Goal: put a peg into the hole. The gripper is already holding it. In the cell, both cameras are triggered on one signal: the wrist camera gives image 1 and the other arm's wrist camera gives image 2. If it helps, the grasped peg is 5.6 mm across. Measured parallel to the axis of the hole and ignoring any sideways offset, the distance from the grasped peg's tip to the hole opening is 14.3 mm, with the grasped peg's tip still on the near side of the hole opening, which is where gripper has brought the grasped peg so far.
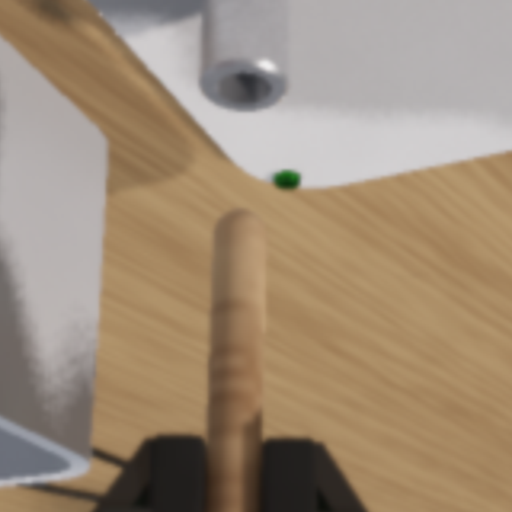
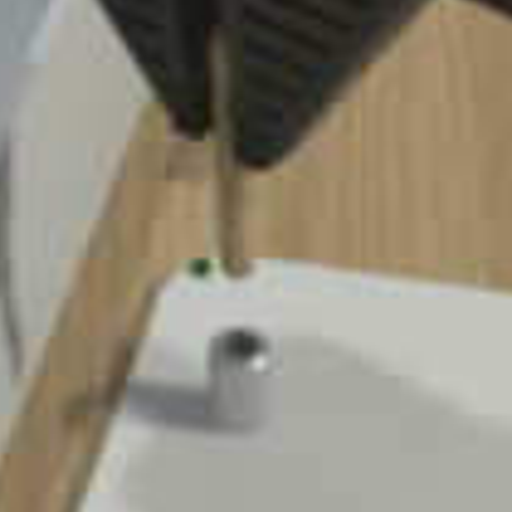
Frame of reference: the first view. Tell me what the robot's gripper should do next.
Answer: It's lined up and straight, so slide it straight in.
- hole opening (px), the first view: [243, 88]
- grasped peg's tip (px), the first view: [240, 211]
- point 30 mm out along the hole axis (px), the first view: [236, 353]
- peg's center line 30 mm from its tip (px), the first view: [232, 491]
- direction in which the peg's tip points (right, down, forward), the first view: [0.03, -0.97, 0.24]
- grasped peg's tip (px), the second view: [237, 275]
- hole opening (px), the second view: [239, 345]
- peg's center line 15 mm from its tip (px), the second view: [236, 195]
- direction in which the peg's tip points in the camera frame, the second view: [-0.02, 0.66, 0.75]
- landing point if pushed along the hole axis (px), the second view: [239, 345]
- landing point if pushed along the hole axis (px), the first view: [243, 89]
